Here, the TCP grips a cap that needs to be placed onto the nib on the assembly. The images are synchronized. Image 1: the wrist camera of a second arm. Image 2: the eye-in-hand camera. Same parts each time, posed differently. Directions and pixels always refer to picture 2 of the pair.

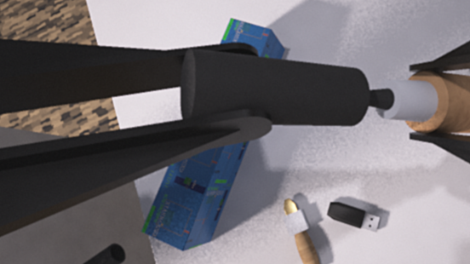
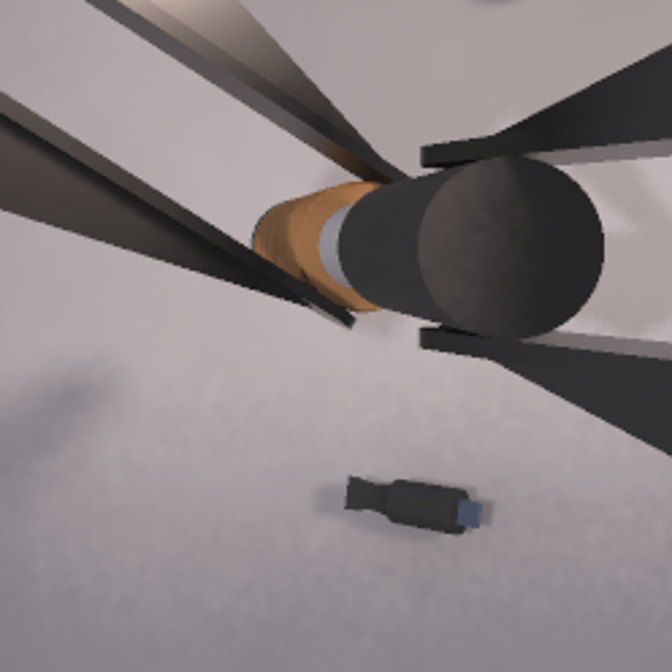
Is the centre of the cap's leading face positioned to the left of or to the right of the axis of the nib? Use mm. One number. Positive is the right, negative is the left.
0
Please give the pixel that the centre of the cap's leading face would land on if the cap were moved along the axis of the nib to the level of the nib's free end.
x=396, y=246
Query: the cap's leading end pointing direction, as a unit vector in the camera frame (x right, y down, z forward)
[0.05, 0.00, 1.00]

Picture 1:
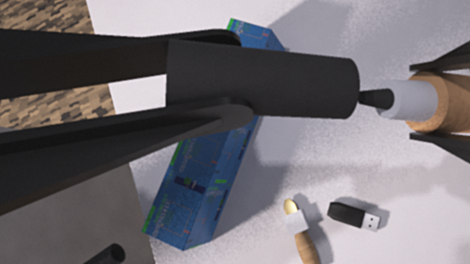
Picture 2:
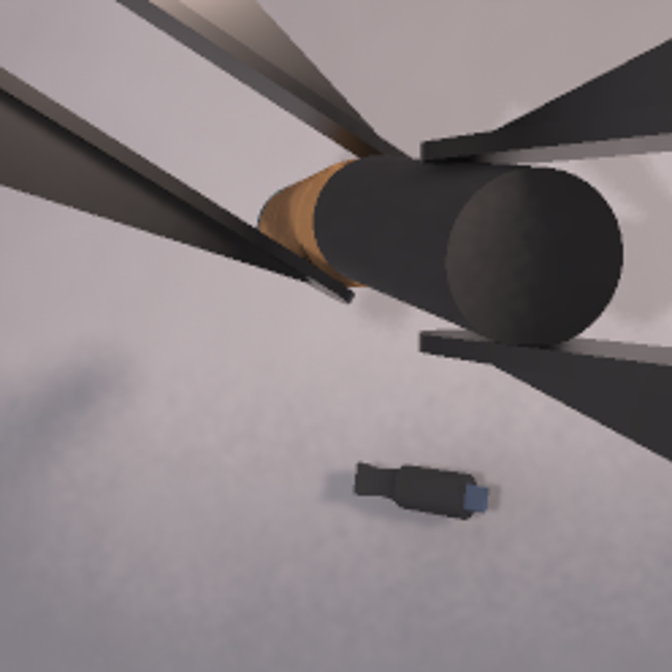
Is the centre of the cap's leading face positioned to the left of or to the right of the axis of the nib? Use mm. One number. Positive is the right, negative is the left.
-4
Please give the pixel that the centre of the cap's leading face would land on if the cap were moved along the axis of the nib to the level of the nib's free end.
x=365, y=221
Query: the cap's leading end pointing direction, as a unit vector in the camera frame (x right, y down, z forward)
[-0.08, -0.10, 0.99]
